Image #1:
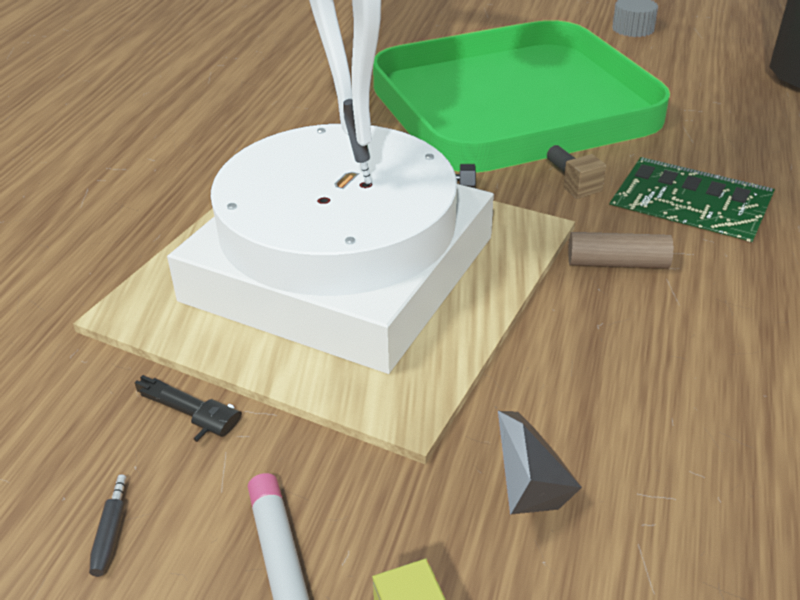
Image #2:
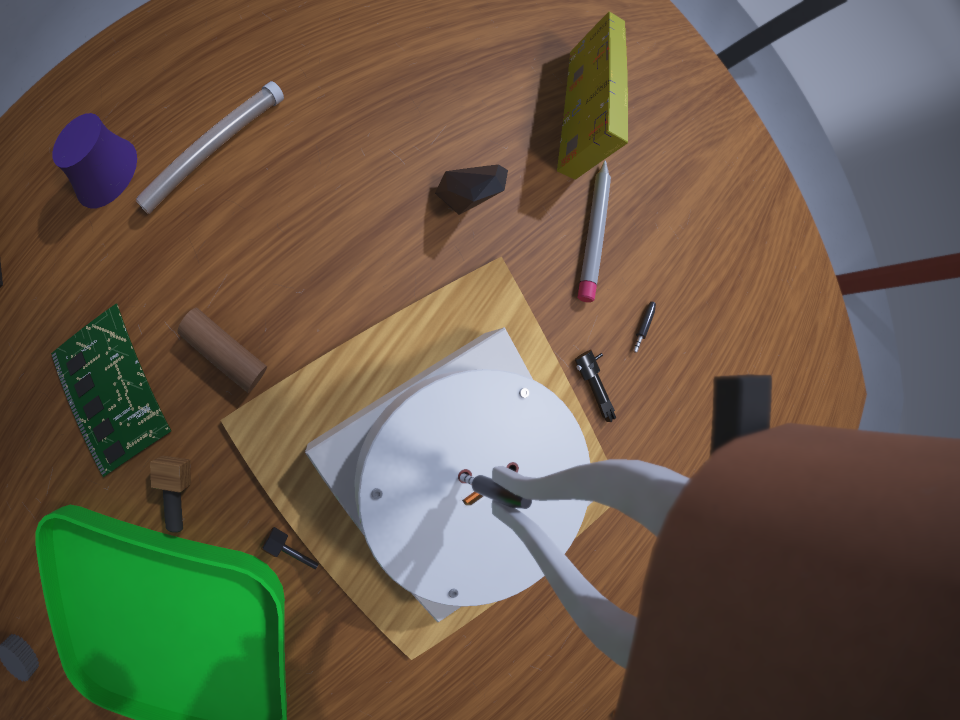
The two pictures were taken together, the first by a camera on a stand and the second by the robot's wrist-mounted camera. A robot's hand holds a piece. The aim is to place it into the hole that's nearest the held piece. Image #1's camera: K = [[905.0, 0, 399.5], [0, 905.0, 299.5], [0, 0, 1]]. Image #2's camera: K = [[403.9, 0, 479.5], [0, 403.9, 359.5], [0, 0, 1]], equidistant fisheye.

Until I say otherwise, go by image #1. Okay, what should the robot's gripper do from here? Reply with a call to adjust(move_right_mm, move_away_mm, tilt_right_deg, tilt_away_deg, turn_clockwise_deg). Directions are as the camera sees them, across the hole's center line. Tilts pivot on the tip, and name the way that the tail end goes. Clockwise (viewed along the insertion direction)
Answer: adjust(-1.3, -0.7, 9, 5, 0)
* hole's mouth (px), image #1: (365, 185)
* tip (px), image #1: (368, 182)
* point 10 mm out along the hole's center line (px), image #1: (364, 166)
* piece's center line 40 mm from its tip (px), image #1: (350, 110)
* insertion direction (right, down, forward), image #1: [0.02, 0.78, 0.63]
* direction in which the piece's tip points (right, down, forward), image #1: [0.17, 0.70, 0.69]
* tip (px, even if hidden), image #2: (462, 477)
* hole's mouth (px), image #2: (465, 476)
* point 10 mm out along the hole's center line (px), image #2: (473, 481)
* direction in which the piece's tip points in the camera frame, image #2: [-0.53, 0.04, 0.85]
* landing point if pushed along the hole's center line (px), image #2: (461, 476)
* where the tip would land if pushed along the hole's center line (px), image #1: (368, 184)
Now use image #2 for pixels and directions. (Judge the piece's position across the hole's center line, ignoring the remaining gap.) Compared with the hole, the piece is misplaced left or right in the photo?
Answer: Left
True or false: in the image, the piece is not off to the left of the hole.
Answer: False
